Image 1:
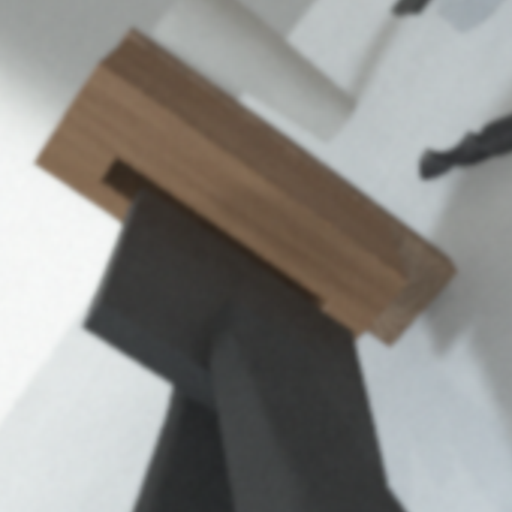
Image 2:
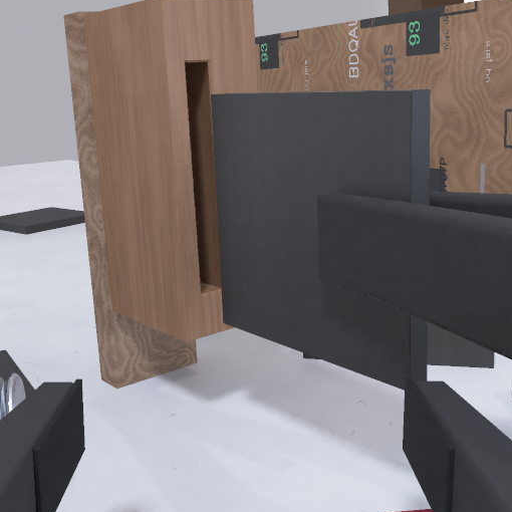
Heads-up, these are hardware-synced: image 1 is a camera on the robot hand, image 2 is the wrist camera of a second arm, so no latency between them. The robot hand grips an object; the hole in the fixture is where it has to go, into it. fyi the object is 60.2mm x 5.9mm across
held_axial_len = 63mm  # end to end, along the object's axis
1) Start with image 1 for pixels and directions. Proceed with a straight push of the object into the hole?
Not yet. Move the object 7.1 mm left and 3.1 mm to the near side. Then guide it straight in.
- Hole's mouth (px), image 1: (216, 243)
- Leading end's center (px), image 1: (244, 270)
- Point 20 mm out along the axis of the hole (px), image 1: (211, 276)
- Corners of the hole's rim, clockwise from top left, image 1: (117, 157), (328, 303), (310, 324), (100, 181)
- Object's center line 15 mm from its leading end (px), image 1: (243, 296)
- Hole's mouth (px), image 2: (205, 180)
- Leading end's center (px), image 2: (225, 211)
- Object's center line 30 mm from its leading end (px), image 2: (305, 225)
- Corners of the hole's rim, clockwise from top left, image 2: (185, 62), (208, 61), (223, 288), (202, 294)
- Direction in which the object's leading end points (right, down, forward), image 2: [-0.63, -0.15, 0.77]
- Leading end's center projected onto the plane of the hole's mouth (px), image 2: (209, 208)
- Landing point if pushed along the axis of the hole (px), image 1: (245, 259)
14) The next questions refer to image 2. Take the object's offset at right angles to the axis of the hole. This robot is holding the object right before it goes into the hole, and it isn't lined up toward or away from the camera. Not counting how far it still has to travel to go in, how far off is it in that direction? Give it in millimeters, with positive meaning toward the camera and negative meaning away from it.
-2.6 mm
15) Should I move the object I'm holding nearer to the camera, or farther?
I should move it nearer.
